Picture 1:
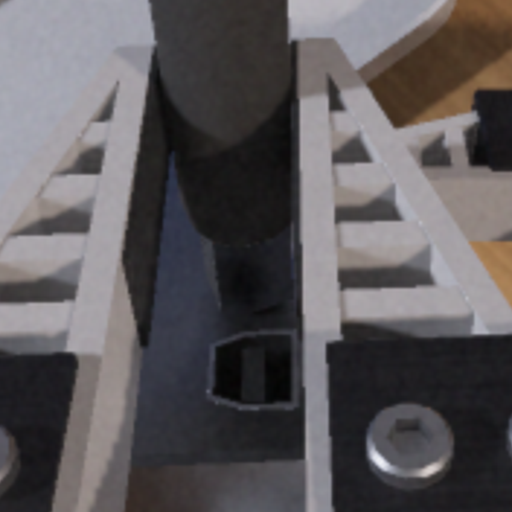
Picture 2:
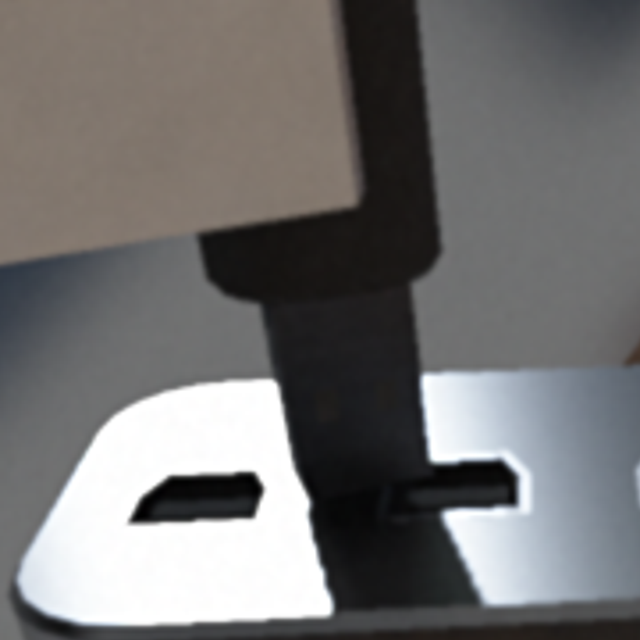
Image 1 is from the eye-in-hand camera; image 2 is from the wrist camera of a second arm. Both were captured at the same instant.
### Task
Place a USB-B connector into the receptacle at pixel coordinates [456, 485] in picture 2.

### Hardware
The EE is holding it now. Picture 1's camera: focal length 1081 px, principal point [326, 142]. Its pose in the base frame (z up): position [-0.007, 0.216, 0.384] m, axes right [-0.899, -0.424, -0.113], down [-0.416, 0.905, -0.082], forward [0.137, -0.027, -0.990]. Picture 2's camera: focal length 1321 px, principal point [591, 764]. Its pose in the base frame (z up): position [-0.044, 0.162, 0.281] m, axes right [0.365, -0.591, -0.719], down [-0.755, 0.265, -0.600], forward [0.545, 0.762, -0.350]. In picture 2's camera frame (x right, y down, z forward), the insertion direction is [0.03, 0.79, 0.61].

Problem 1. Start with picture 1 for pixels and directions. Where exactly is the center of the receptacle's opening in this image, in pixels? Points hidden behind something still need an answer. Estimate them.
[255, 248]

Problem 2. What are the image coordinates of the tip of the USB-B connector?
[247, 283]

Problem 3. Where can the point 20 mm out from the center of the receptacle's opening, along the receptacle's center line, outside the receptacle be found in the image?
[241, 103]

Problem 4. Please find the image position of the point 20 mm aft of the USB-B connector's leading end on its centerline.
[231, 135]

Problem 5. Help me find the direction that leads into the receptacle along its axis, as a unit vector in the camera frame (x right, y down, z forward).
[0.02, 0.76, 0.65]

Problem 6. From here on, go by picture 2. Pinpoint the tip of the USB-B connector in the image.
[356, 466]

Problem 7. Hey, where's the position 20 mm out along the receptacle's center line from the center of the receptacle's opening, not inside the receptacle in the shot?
[420, 141]

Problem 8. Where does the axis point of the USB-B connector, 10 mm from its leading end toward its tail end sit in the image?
[332, 306]

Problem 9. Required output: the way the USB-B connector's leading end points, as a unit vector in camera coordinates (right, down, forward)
[0.03, 0.79, 0.61]

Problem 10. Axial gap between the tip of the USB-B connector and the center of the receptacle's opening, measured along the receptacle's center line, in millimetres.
1.3 mm

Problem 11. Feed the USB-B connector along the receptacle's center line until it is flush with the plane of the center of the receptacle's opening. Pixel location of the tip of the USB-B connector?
[359, 485]

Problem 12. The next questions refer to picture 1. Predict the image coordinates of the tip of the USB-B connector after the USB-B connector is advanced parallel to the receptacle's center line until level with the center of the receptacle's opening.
[248, 291]

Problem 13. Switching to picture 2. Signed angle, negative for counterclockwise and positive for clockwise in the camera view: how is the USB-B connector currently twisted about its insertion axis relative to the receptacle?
-19°

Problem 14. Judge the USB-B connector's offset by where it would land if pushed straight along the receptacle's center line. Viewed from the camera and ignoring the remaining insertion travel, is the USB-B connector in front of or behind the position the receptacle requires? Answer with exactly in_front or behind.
behind

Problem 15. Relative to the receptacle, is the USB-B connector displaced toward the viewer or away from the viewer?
Away from the viewer

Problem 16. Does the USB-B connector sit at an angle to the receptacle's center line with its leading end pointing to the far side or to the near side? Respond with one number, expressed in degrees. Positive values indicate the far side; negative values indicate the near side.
0

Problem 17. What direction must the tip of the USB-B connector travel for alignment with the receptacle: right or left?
Right

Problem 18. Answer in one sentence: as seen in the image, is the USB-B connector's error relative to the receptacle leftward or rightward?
Its error is leftward.

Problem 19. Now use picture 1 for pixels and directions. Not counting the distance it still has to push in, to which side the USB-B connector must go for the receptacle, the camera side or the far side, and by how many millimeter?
To the far side, 6.1 mm.

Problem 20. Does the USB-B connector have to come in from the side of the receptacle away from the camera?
No
